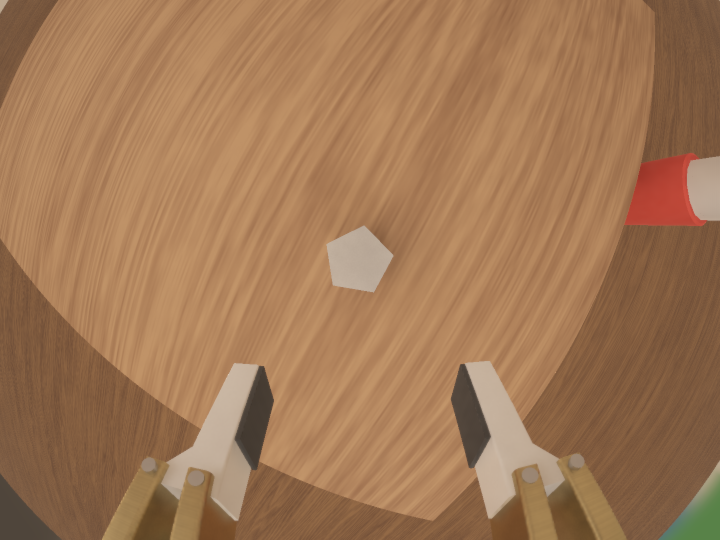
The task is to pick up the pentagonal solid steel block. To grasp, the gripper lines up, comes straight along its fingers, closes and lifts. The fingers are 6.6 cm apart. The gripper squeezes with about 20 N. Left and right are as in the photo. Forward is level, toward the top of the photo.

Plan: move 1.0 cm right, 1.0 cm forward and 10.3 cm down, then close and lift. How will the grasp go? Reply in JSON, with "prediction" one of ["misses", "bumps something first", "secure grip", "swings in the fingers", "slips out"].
{"prediction": "slips out"}

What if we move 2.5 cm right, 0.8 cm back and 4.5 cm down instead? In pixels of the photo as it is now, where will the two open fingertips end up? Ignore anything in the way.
(345, 359) and (474, 354)

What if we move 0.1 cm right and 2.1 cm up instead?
(256, 414) and (477, 411)

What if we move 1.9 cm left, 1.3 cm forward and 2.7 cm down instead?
(243, 325) and (395, 326)

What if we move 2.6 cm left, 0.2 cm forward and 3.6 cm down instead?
(238, 341) and (377, 344)

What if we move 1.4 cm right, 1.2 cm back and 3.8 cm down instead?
(322, 370) and (458, 366)

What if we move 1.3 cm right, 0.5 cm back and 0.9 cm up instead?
(303, 410) and (496, 401)

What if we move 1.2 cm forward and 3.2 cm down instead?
(287, 326) and (436, 325)

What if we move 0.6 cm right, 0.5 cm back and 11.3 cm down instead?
(323, 316) and (416, 315)
